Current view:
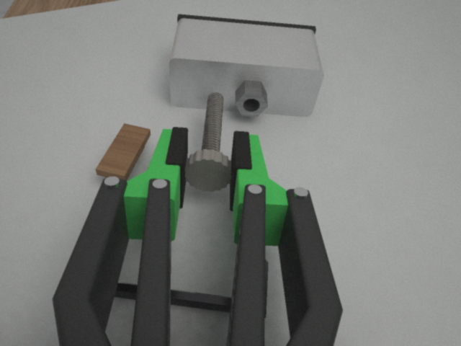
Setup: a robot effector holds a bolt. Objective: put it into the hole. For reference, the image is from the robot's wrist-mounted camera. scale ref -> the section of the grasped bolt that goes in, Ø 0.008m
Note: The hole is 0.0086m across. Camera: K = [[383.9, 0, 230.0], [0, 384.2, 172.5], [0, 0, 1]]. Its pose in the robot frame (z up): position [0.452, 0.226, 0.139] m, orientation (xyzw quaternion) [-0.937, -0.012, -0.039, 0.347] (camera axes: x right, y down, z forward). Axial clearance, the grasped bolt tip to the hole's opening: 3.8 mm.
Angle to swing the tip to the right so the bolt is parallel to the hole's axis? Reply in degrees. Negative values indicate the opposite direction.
-1

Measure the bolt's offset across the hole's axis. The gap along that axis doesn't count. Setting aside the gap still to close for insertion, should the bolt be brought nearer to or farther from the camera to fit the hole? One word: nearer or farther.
farther

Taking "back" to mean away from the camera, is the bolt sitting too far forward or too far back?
too far forward

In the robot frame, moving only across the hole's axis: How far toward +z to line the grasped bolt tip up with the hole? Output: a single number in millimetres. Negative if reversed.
-5.7

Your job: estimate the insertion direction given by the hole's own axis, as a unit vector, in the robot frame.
[0.02, 1.00, 0.00]

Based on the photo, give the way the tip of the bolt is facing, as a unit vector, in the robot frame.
[0.04, 1.00, -0.04]

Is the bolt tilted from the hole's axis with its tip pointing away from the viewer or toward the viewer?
away

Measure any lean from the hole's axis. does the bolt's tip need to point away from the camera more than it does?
no
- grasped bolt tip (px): (215, 98)
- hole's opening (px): (251, 105)
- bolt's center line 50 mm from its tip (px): (208, 172)
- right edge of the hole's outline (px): (259, 105)
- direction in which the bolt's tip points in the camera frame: [0.03, -0.73, 0.69]
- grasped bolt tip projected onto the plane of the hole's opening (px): (216, 93)
